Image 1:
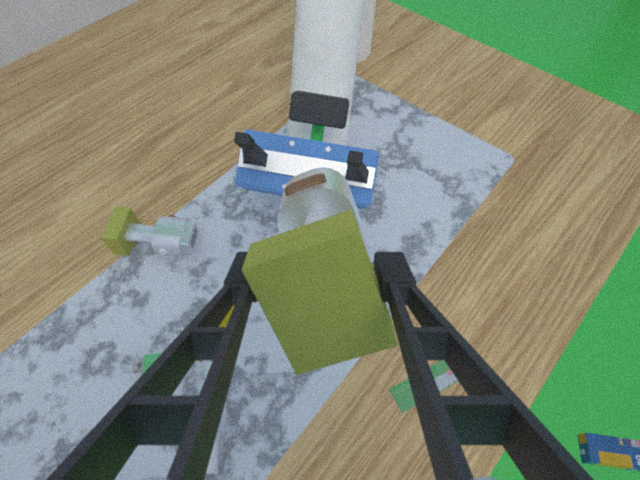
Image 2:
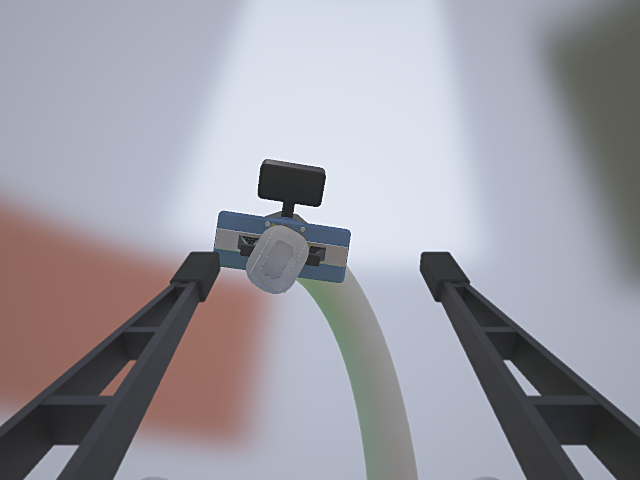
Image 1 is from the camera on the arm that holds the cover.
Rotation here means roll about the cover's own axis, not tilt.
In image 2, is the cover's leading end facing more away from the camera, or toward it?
toward
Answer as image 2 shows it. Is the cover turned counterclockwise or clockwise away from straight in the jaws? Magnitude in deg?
21° clockwise
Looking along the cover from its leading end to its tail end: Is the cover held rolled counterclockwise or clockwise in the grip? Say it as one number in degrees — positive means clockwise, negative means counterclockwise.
21
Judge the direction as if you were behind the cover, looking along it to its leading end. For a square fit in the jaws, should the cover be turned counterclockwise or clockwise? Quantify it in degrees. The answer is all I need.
21° clockwise
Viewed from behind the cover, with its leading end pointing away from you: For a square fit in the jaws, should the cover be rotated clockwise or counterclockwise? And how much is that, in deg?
21° clockwise
